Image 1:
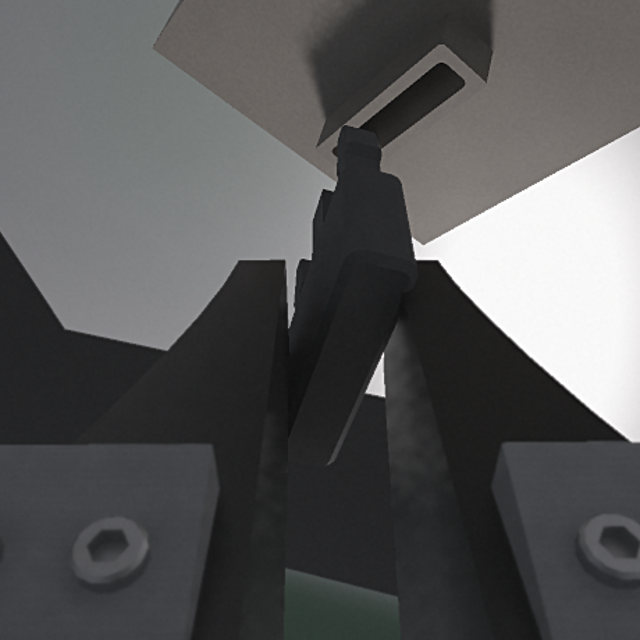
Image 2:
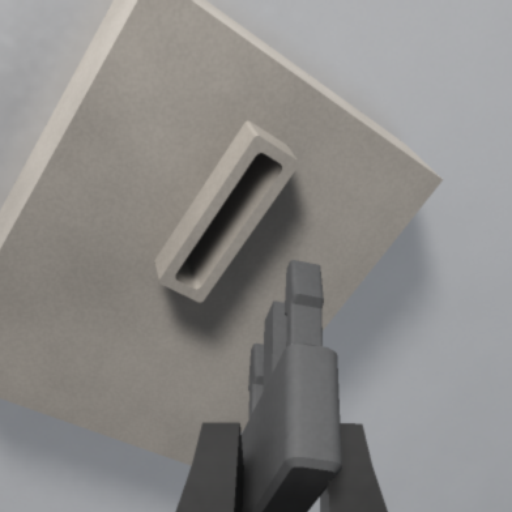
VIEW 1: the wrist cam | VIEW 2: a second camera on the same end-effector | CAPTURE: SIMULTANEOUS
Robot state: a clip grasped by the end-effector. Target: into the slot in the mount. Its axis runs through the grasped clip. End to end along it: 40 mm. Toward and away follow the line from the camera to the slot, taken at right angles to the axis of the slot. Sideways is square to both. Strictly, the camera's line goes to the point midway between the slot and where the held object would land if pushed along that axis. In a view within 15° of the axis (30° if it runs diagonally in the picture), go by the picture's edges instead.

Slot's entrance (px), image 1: (393, 120)
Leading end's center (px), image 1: (333, 207)
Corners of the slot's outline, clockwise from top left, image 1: (329, 151), (441, 59), (468, 83), (353, 169)
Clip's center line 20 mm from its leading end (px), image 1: (335, 279)
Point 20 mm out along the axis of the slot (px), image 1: (370, 199)
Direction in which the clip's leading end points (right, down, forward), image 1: [-0.01, -0.65, 0.76]
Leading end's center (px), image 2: (283, 311)
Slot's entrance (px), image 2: (227, 224)
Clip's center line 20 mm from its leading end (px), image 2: (282, 404)
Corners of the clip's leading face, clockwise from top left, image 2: (290, 259), (321, 265), (276, 355), (250, 351)
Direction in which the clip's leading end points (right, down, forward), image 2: [0.02, -0.84, 0.55]
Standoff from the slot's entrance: 28 mm
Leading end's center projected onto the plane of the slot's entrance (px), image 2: (250, 243)
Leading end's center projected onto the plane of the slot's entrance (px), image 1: (369, 94)
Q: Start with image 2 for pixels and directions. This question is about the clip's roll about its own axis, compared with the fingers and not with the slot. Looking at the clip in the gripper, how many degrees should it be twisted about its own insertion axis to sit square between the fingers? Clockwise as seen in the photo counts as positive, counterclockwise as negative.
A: -16°
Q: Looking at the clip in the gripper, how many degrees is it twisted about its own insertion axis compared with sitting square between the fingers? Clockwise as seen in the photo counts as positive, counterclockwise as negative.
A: 16°
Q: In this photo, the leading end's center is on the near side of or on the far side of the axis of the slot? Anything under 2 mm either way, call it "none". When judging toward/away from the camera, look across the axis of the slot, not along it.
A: Far side
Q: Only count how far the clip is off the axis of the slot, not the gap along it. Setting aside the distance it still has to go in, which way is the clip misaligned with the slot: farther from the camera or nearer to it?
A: Farther
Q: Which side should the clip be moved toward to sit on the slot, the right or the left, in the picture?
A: left
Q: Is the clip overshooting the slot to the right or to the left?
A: right
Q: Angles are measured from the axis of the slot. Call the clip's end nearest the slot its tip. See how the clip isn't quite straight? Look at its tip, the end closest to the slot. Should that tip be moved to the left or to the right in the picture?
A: Left
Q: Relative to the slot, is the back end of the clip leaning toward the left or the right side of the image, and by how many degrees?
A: Toward the left side, 20 degrees
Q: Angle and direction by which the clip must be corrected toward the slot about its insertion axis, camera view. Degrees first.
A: 23° clockwise
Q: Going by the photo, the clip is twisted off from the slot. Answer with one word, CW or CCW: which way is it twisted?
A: CCW
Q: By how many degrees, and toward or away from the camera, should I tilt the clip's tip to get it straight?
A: 14 degrees, away from the camera.
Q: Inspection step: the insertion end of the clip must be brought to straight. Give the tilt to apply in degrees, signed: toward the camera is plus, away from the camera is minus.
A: -14°
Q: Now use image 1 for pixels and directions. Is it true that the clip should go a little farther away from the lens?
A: Yes
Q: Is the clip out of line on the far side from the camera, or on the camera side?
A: On the camera side, 4 mm.
